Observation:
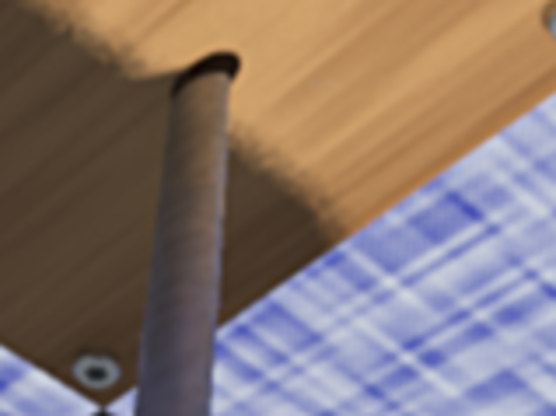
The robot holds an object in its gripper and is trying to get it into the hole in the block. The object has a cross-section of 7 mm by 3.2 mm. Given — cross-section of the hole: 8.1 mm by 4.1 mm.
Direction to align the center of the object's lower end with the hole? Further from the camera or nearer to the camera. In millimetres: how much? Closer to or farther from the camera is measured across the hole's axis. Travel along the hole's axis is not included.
nearer, 0.5 mm
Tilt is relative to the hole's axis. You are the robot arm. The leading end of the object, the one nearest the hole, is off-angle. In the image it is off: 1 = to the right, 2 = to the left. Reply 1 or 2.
1
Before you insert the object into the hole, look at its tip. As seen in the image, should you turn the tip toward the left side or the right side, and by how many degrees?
The left side, 4 degrees
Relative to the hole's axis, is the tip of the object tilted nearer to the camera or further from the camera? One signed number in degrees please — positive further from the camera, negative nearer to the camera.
-1
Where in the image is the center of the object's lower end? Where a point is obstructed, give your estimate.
(199, 96)
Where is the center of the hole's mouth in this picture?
(205, 79)
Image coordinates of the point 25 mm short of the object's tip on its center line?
(173, 391)
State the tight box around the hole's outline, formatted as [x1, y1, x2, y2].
[169, 50, 241, 107]
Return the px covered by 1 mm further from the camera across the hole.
8.8
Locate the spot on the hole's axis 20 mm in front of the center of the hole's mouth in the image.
(206, 290)
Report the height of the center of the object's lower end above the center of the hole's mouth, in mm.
1.5 mm
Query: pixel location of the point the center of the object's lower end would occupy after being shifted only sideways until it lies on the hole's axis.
(205, 92)
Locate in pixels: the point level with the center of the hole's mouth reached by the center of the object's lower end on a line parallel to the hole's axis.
(199, 83)
